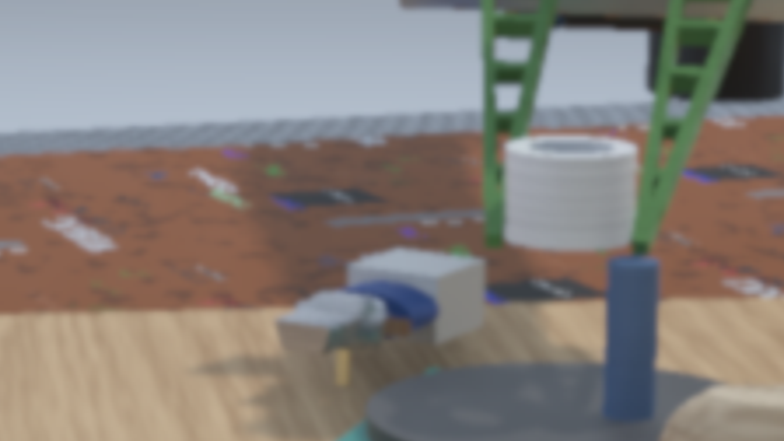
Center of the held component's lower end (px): (569, 238)
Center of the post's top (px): (633, 261)
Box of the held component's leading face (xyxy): [505, 226, 633, 251]
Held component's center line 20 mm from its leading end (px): (571, 150)
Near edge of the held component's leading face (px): (568, 251)
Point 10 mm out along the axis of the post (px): (635, 216)
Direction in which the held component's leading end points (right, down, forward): [-0.02, 0.98, 0.19]
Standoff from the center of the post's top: 2.6 mm
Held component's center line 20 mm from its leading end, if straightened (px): (571, 150)
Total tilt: 0 degrees
